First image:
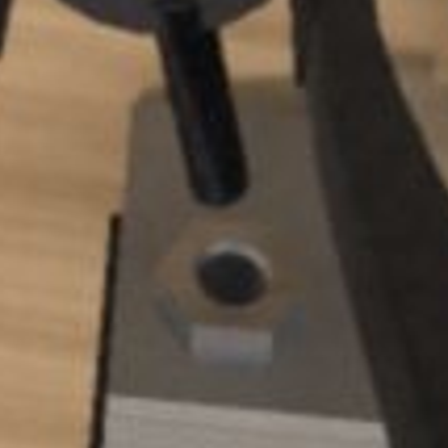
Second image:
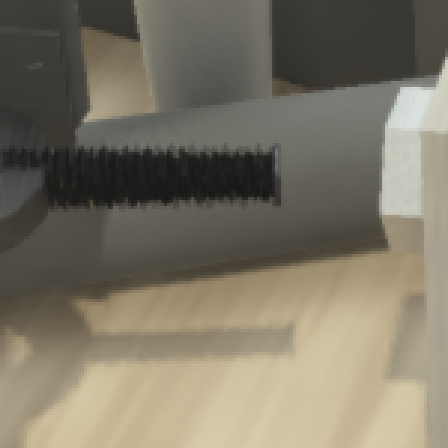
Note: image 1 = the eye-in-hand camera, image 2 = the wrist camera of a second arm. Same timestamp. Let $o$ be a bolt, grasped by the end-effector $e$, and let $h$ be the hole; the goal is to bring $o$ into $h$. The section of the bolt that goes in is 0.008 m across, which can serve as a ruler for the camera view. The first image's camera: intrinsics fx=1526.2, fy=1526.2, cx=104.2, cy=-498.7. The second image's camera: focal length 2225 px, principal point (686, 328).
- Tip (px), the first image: (220, 185)
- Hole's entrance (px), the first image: (232, 273)
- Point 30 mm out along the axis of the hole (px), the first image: (251, 86)
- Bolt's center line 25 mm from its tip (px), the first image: (186, 30)
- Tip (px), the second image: (279, 175)
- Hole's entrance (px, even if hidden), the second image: (396, 169)
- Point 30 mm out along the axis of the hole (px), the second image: (150, 149)
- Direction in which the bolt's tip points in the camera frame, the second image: [0.98, -0.02, 0.17]
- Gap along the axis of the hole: 1.36 cm
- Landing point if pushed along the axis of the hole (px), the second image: (392, 184)
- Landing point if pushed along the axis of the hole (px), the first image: (212, 267)

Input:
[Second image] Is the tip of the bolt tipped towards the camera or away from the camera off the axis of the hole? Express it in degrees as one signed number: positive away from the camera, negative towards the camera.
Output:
13

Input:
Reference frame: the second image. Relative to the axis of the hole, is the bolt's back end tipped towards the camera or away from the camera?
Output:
Towards

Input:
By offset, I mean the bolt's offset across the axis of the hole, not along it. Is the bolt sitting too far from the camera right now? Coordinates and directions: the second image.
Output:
No

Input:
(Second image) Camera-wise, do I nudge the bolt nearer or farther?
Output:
farther

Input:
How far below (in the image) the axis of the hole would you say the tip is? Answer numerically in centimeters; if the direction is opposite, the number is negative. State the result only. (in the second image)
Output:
0.19

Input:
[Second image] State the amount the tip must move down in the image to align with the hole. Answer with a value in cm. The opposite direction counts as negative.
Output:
-0.19

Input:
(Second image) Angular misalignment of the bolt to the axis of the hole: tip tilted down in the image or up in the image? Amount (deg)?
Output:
Up, 5 degrees

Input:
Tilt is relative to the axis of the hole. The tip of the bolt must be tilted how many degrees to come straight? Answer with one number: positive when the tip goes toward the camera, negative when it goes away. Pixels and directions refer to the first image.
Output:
+4°
